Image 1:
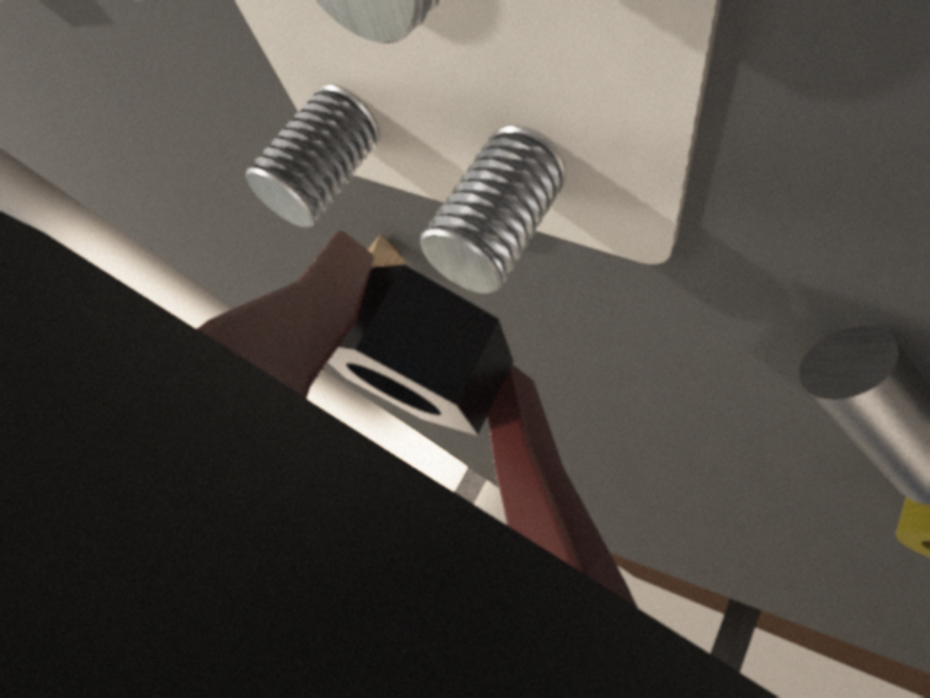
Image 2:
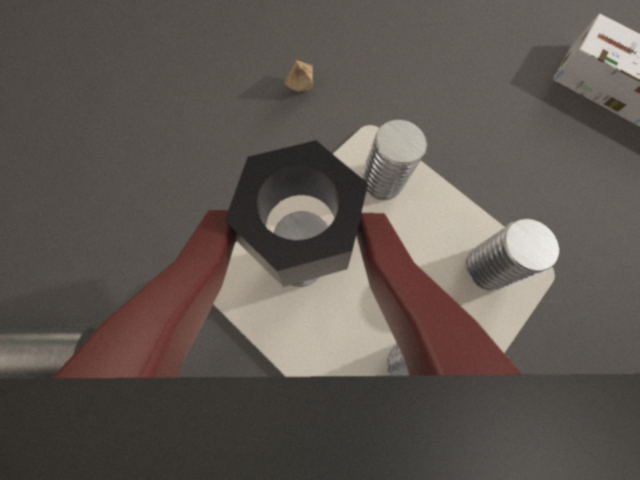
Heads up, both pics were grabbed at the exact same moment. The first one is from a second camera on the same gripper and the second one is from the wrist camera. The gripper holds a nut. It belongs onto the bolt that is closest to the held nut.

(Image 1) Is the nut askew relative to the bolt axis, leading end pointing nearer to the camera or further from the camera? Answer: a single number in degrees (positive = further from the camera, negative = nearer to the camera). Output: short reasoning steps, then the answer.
If it were straight, the nut would be seen about 71° from end-on
It's seen about 72° from end-on
Its back end leans 72 - 71 = 1° further from the camera, so its leading end points nearer to the camera
So: -1
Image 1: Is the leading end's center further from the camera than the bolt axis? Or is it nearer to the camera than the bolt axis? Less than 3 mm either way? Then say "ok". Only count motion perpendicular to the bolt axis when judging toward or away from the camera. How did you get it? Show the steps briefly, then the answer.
Image 1: leading end at (434, 314), bolt at (459, 265)
Image 2: leading end at (300, 226), bolt at (302, 237)
Let g be the gap along the axis, d the offset away from image 1's camera, and s the offset to the right in image 1
s ≈ 1.6 mm
In image 1 it looks 12.9 mm out along the axis: 0.9 g + 0.43 d = 12.9
In image 2 it looks 3.6 mm out along the axis: 0.35 g + 0.87 d - 0.35 s = 3.6
Solving: g = 14.9 mm, d = -1.2 mm
So: ok
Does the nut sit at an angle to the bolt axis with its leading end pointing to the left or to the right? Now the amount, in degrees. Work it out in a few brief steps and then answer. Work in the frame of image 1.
Leading end at (434, 314)
20 mm back along its center line: (394, 388)
If it were straight, that would be at (388, 384)
The difference has a component of 6.7 px to the right
At about 4.44 px/mm, that's 6.7 / 4.44 = 1.5 mm
Its back end leans asin(1.5 / 20) = 4° that way, so its leading end points to the left
So: 4 deg left
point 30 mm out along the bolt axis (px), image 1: (393, 364)
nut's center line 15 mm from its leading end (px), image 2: (298, 209)
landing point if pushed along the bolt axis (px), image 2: (299, 240)
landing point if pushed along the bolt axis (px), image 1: (465, 267)
